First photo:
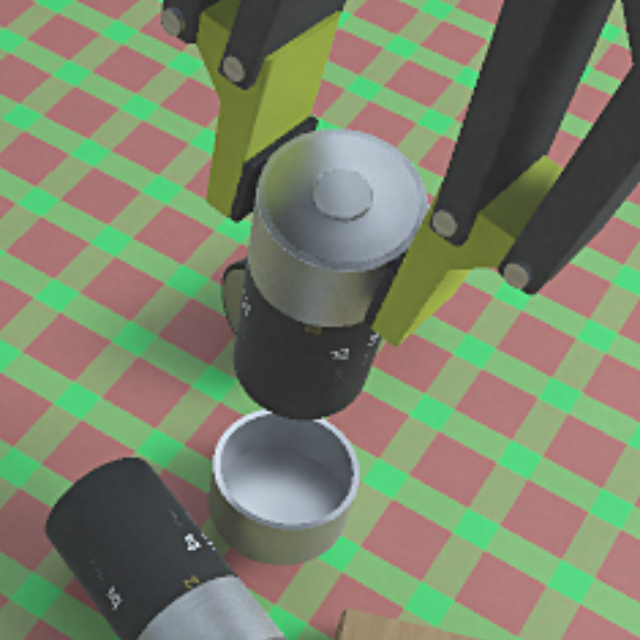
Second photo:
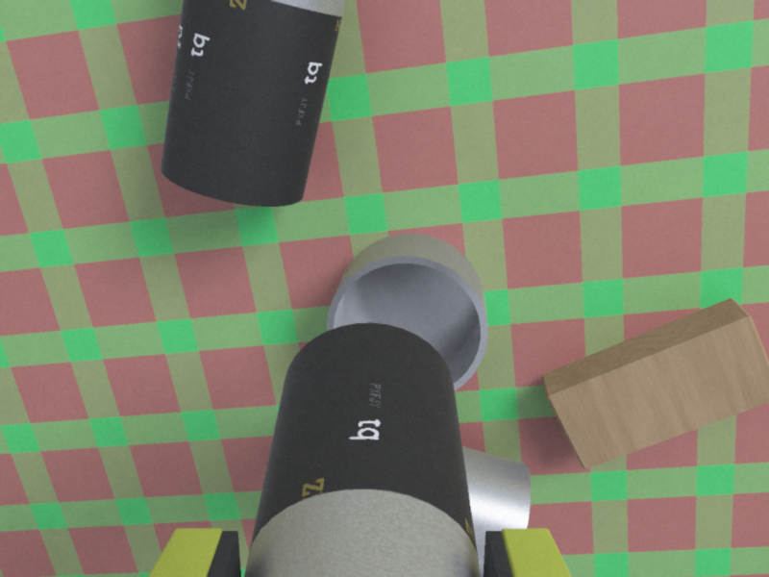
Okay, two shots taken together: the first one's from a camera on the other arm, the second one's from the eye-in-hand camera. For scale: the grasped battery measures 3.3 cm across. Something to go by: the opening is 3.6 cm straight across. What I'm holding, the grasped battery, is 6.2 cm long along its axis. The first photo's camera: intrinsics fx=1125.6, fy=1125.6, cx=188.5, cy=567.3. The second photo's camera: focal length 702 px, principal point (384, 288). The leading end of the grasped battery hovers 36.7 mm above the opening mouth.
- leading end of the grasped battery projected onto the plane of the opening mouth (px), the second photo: (386, 318)
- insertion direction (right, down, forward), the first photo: [-0.06, 0.49, 0.87]
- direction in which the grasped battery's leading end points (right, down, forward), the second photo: [0.00, -0.49, 0.87]
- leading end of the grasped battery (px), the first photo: (301, 360)
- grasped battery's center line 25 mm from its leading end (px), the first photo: (315, 302)
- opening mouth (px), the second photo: (406, 332)
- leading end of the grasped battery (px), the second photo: (368, 393)
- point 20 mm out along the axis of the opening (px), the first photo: (297, 421)
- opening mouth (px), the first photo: (286, 467)
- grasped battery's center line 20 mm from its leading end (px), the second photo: (366, 466)
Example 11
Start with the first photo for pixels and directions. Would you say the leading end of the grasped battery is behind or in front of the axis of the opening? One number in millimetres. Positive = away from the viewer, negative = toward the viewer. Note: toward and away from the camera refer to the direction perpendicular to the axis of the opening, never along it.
+5.5
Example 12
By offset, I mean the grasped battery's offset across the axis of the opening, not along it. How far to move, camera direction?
5.5 mm toward the camera.
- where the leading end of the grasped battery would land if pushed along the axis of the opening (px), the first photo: (280, 448)
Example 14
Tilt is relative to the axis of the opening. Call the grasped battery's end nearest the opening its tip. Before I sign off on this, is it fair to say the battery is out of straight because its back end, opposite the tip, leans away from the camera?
No
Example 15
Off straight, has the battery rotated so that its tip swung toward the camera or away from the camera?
Away from the camera
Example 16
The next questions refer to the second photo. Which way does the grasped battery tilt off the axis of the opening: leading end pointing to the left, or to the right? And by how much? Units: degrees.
7° left
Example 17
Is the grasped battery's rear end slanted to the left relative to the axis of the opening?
no
